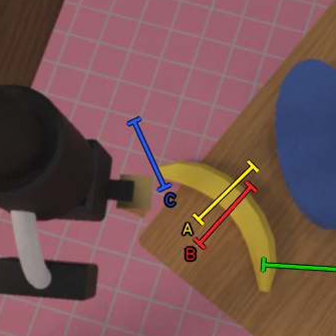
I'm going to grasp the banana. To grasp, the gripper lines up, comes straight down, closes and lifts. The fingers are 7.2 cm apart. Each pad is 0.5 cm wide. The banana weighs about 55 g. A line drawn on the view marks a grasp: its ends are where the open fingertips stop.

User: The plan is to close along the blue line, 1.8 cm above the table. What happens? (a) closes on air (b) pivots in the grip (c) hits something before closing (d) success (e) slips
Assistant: a
